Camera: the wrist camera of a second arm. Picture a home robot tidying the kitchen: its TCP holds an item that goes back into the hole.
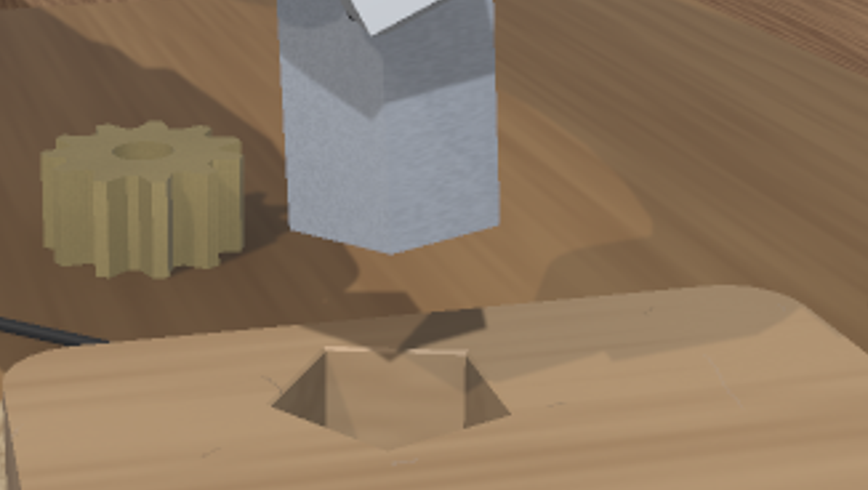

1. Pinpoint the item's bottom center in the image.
(395, 215)

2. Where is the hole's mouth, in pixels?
(392, 391)

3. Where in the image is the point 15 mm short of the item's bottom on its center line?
(388, 44)

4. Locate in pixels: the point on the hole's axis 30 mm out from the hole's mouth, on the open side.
(396, 54)

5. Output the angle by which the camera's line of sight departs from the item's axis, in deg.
71°

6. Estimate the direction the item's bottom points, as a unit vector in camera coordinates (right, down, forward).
[0.05, 0.97, 0.23]

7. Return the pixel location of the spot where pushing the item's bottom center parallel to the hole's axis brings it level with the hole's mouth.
(393, 386)

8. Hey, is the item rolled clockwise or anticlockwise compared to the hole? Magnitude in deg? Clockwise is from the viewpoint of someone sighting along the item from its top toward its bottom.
0°

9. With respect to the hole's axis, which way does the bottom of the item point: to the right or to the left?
right

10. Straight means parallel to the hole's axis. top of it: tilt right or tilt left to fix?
right

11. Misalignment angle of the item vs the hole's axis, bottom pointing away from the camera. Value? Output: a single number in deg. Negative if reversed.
0

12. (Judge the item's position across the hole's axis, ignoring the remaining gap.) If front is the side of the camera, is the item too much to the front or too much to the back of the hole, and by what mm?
Too much to the back, 1.0 mm.

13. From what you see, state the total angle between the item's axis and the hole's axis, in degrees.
3°
